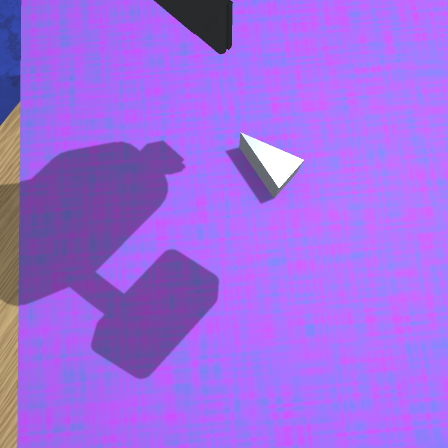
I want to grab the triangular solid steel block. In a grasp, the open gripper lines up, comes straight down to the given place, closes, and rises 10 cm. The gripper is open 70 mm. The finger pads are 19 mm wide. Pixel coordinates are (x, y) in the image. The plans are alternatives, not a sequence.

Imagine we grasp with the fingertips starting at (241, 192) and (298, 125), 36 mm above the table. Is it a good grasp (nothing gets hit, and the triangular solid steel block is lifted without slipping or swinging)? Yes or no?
No

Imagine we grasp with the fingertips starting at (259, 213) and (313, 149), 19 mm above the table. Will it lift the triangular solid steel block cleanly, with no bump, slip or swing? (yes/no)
yes

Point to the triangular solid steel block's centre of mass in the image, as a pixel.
(272, 166)

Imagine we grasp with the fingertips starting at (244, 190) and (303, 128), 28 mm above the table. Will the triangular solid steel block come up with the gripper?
Yes.

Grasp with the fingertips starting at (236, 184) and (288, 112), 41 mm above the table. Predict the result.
The fingers miss it, and close on air.

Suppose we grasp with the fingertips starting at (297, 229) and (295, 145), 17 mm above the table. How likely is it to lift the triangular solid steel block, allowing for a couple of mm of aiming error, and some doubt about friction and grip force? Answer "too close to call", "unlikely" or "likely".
too close to call

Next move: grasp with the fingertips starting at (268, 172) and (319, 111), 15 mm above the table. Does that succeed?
No

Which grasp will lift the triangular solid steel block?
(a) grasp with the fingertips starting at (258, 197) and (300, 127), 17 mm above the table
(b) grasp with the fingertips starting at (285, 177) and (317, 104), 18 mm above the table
(a)
